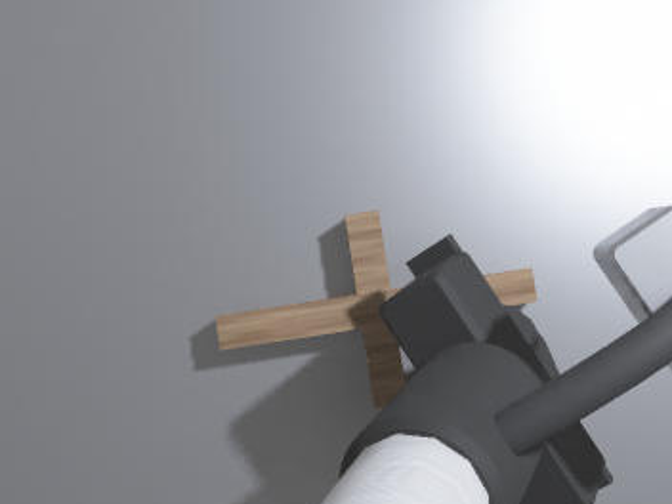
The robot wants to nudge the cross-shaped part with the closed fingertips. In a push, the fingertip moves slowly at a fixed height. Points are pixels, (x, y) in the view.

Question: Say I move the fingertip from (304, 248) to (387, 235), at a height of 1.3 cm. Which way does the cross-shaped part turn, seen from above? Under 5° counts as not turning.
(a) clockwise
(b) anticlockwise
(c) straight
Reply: a
